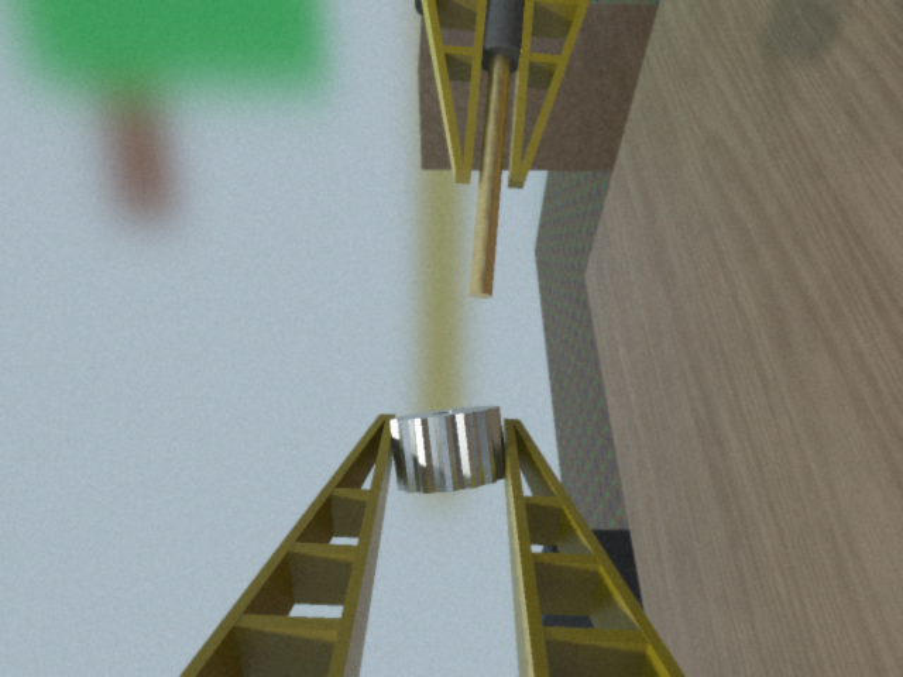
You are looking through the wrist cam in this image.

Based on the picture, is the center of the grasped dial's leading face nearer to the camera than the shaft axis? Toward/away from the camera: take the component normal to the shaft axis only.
No
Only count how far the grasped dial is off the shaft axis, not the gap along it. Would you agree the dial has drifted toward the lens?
No
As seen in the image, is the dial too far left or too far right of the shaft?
Too far left
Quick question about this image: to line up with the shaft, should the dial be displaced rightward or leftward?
It should be displaced rightward.
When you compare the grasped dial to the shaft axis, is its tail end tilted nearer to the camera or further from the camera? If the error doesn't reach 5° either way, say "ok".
Further
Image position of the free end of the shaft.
[480, 295]
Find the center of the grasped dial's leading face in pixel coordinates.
[444, 412]
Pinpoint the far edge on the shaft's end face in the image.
[479, 298]
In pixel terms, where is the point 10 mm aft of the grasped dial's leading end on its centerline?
[449, 459]
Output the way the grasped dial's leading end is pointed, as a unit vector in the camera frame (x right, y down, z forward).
[-0.12, -0.99, 0.06]
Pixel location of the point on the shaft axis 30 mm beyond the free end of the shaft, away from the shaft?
[468, 436]
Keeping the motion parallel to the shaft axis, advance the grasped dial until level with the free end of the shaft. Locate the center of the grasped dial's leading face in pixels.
[454, 299]
